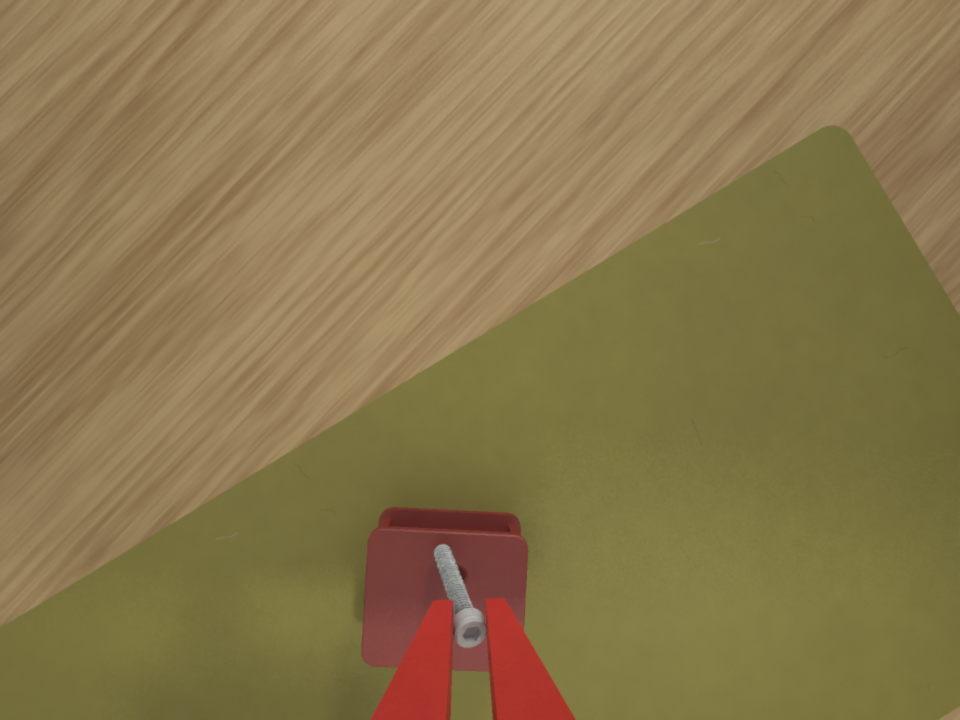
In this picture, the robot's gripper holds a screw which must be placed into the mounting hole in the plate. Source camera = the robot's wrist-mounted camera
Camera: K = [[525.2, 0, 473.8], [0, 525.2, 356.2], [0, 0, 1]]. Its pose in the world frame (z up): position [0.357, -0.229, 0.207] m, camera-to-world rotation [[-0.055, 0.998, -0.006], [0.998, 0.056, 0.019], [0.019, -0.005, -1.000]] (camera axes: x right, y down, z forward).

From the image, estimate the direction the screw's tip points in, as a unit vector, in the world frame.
[-0.23, -0.26, -0.94]
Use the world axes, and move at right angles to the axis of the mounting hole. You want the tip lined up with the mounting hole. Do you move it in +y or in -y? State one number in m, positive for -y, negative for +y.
-0.0053
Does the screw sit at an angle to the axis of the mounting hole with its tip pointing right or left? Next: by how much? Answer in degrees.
left, 15°
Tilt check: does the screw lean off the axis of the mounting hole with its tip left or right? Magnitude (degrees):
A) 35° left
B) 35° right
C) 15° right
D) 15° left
D
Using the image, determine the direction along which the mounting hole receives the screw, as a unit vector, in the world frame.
[0.00, 0.00, -1.00]
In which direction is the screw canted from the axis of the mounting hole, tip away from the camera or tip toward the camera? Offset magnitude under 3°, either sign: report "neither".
toward
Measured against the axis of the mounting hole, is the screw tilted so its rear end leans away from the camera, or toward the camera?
away
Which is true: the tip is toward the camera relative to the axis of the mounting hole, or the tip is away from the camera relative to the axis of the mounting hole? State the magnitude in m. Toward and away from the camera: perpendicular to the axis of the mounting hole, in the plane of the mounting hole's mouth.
toward, 0.0092 m
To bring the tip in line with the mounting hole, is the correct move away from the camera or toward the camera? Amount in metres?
away, 0.0092 m
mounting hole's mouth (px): (456, 576)
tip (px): (442, 551)
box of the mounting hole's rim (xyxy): [447, 567, 465, 585]
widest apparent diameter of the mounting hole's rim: 18 px
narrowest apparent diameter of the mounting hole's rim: 18 px
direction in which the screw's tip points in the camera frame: [-0.27, -0.24, 0.93]
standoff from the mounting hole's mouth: 0.0028 m
